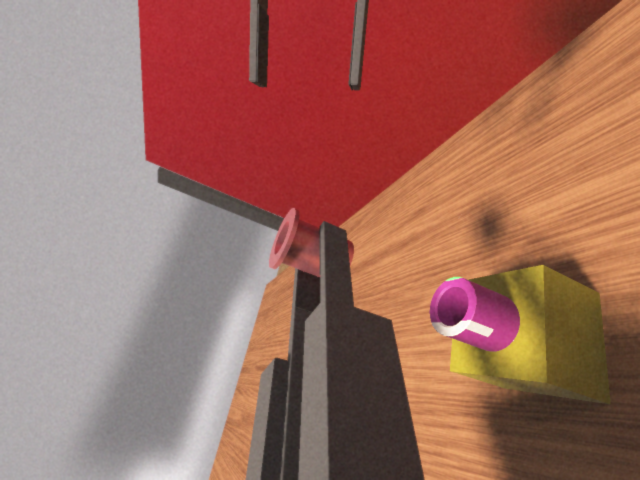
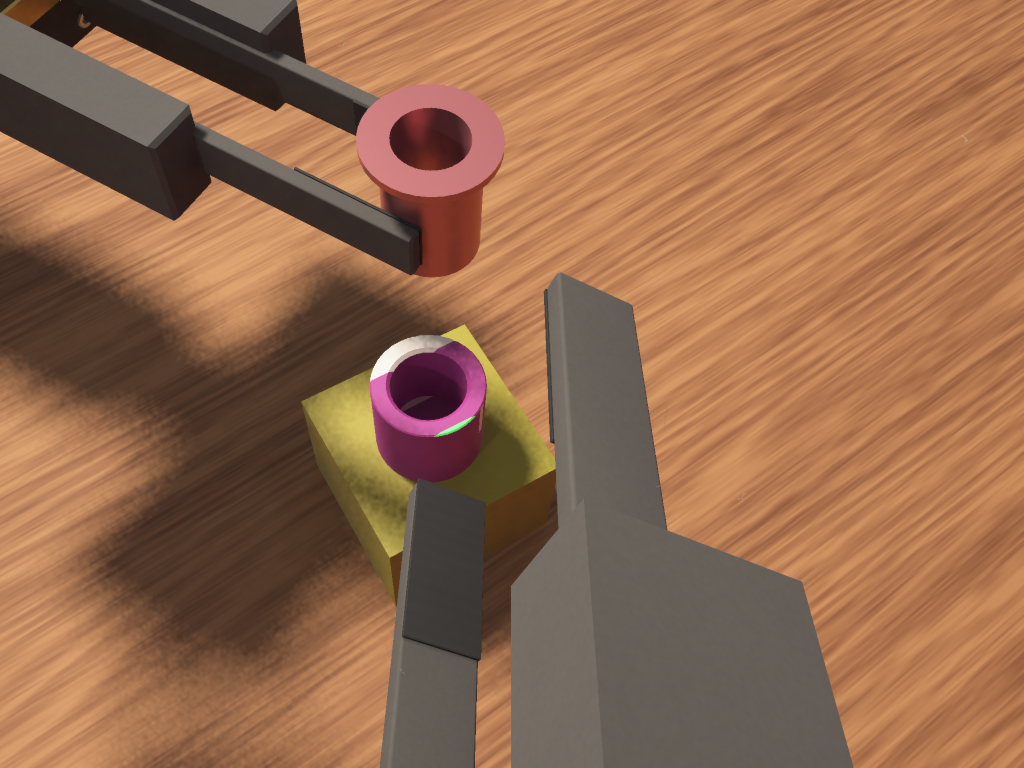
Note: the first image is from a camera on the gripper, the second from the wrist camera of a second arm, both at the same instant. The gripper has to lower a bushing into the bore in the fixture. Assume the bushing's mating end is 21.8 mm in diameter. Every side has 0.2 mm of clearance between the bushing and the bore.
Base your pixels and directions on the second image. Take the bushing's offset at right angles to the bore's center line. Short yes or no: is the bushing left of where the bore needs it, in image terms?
No
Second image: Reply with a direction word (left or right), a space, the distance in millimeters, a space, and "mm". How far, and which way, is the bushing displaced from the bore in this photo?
right 1 mm
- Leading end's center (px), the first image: (342,261)
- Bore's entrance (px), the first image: (450,305)
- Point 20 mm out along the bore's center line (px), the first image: (422,294)
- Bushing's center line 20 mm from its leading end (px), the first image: (305,247)
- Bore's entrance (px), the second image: (428,383)
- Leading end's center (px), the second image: (431,237)
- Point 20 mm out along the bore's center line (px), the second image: (427,347)
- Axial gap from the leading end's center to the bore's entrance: 69 mm
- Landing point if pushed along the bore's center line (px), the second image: (433,384)
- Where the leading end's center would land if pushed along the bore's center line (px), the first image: (449,304)
